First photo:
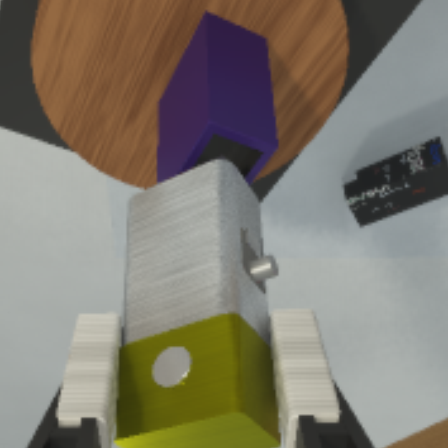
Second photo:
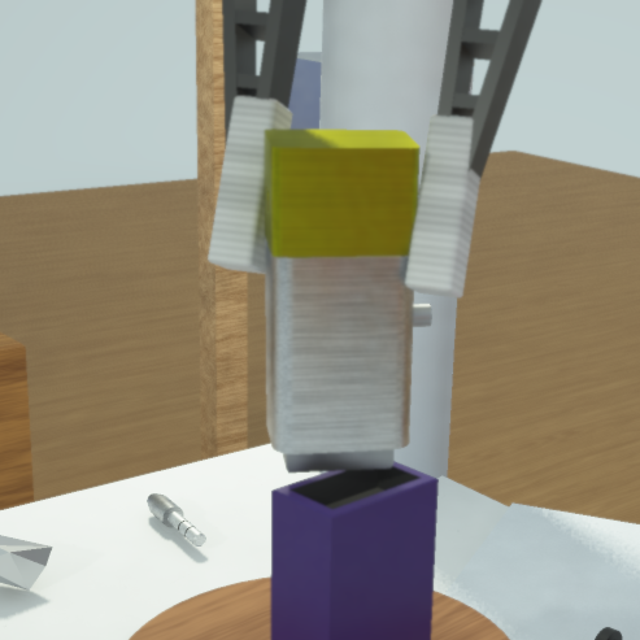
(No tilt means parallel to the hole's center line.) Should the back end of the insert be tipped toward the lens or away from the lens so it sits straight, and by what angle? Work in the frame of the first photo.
Toward the lens, 2°
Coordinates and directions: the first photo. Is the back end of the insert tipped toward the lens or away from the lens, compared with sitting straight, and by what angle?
Away from the lens, 2°
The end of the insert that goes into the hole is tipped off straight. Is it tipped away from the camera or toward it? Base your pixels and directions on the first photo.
toward
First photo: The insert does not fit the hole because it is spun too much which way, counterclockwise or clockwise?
clockwise
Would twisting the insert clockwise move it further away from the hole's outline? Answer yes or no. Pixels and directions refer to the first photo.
Yes
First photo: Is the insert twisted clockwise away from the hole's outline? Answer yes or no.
Yes
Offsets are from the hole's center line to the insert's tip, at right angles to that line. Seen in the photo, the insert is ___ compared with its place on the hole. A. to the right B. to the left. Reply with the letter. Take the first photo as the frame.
B
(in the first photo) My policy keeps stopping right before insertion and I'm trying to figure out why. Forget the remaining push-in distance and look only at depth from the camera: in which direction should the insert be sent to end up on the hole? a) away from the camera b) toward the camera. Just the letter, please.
a
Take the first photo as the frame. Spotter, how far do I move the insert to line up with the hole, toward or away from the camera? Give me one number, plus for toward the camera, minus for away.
-2.2 mm
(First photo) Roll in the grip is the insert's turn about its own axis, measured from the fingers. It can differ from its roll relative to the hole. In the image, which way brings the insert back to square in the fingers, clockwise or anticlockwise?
clockwise
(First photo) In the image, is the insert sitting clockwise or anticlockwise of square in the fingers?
anticlockwise
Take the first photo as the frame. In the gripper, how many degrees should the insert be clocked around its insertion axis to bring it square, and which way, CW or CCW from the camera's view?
29° CW
